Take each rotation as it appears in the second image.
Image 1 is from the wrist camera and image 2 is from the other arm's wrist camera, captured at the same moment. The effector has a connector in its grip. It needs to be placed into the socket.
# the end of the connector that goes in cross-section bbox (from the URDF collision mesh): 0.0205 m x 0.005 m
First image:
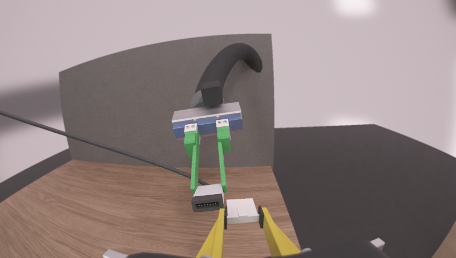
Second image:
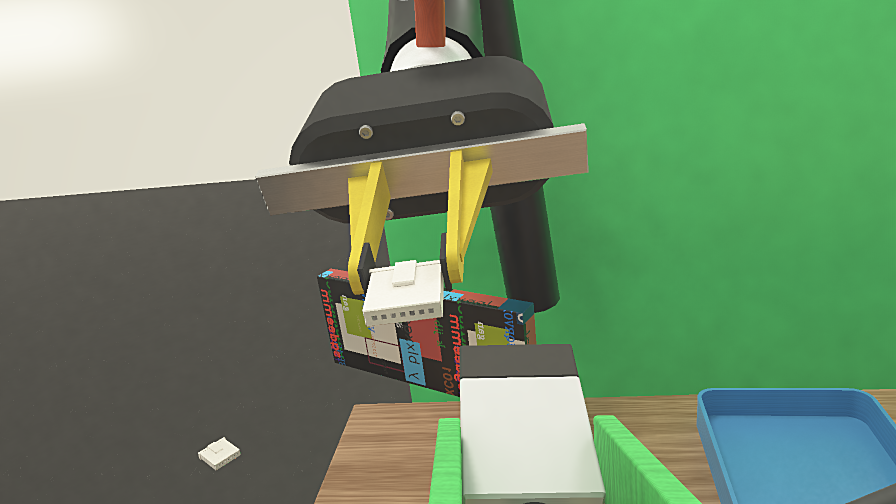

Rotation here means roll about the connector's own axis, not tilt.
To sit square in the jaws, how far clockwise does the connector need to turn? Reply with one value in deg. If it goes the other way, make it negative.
-1
